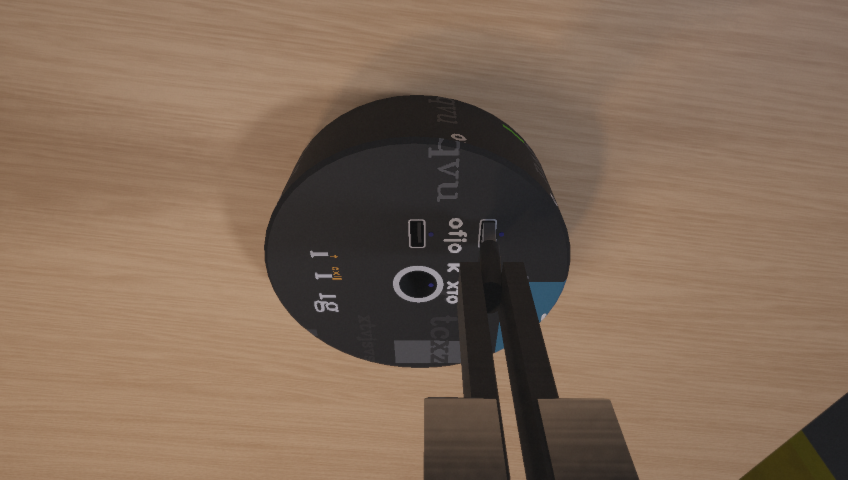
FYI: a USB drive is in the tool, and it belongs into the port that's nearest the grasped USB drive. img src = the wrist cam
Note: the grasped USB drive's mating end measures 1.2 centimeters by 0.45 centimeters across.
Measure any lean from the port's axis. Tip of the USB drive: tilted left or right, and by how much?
Right by 5°

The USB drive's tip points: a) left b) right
b
